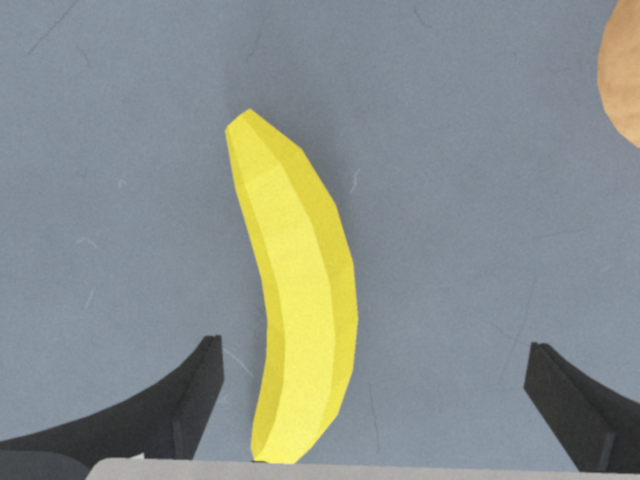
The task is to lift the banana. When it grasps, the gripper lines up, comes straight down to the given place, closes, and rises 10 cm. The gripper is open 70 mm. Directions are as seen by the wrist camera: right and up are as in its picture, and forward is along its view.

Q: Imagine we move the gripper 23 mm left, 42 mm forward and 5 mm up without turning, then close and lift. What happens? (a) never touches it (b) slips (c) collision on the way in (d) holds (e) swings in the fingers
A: d

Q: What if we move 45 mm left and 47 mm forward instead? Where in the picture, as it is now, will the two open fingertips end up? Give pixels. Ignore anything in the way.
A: [122, 320] and [326, 324]

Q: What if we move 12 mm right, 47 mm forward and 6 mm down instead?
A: [289, 338] and [495, 343]

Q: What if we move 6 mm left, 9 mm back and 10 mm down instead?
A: [184, 413] and [517, 423]

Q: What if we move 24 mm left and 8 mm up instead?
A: [120, 325] and [421, 332]

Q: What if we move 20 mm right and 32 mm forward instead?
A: [312, 329] and [543, 335]

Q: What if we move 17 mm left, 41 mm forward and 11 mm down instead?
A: [199, 355] and [413, 361]
